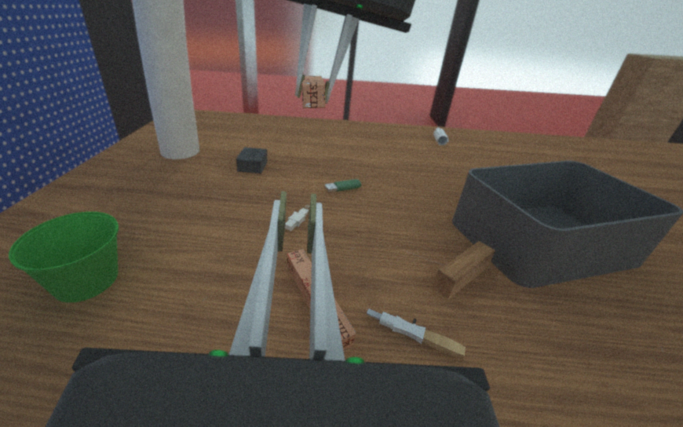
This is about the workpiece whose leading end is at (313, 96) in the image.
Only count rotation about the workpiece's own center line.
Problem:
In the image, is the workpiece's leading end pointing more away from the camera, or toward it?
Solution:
Toward
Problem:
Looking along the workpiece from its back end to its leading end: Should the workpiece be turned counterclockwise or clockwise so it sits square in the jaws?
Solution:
Counterclockwise
